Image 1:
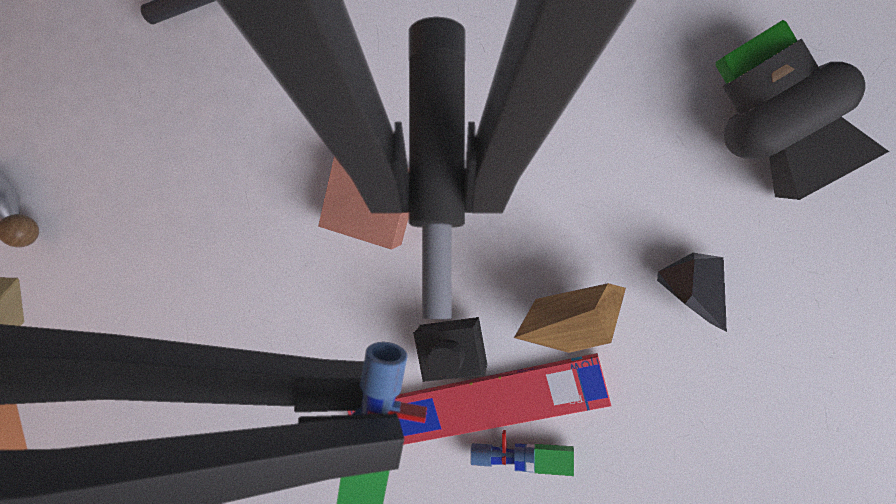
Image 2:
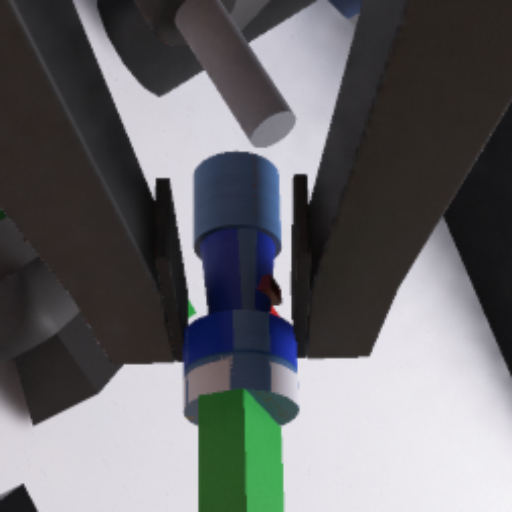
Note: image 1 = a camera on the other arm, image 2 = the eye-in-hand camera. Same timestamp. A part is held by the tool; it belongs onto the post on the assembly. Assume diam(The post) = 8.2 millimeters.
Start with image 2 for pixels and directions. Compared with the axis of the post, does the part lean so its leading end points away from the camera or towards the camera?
Away

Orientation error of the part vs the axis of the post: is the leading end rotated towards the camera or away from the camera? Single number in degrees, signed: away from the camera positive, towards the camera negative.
11

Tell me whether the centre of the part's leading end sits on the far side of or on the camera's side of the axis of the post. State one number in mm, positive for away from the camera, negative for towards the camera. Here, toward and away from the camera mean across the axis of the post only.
-14.4

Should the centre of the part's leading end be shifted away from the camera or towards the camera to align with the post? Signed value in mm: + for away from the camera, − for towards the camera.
14.4

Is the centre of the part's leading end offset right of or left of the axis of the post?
Left

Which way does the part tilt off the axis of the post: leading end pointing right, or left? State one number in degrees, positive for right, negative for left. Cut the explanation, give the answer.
25
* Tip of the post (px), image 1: x=436, y=318
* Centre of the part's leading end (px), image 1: x=386, y=352
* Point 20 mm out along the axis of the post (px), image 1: x=436, y=391
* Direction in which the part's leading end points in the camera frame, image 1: [0.19, -0.91, -0.37]
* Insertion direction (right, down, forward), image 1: [0.00, -1.00, 0.05]
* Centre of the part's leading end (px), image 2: x=236, y=175
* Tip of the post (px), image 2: x=273, y=130
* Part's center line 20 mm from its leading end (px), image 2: x=239, y=300
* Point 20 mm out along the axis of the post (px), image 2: x=337, y=229
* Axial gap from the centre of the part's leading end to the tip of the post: 10.6 mm
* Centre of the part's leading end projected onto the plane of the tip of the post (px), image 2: x=201, y=119
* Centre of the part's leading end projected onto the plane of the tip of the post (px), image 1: x=387, y=316
